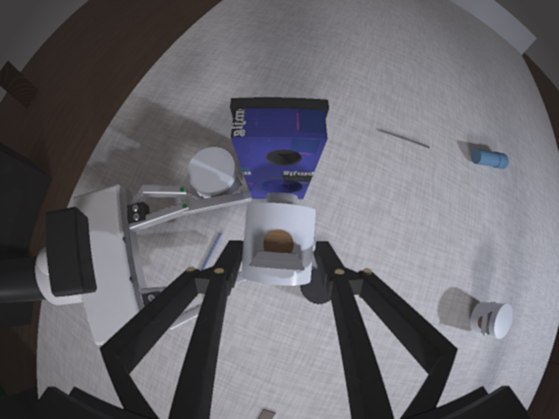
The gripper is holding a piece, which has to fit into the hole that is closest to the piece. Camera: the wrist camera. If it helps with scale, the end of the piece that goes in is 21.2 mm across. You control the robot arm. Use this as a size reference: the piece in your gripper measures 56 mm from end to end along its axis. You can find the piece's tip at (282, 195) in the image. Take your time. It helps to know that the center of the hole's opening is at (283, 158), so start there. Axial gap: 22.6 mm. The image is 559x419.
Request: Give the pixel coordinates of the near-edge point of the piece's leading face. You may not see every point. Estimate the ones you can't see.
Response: (281, 192)
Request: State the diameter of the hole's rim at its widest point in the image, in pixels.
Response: 34 px
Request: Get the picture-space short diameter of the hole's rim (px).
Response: 15 px
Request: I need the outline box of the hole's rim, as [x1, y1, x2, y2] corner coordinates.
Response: [266, 150, 300, 165]
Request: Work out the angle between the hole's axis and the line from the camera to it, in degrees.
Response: 64°
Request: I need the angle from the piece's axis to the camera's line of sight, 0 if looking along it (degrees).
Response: 79°
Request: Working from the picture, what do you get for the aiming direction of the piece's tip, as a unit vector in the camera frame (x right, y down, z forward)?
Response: [0.08, -0.99, 0.12]
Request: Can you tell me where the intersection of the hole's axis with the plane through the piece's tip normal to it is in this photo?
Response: (283, 190)
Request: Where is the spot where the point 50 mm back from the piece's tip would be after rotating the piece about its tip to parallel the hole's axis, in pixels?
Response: (281, 270)
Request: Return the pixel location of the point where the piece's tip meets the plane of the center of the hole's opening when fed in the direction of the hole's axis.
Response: (282, 165)
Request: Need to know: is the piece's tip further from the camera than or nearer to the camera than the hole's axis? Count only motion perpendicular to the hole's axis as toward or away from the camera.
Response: further
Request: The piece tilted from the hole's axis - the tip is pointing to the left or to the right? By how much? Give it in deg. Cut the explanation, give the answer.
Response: right, 4°
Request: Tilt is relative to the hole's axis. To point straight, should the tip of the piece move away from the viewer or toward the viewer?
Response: away
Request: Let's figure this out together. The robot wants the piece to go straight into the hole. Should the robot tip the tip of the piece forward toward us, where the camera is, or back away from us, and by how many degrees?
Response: Back away from us, 6 degrees.
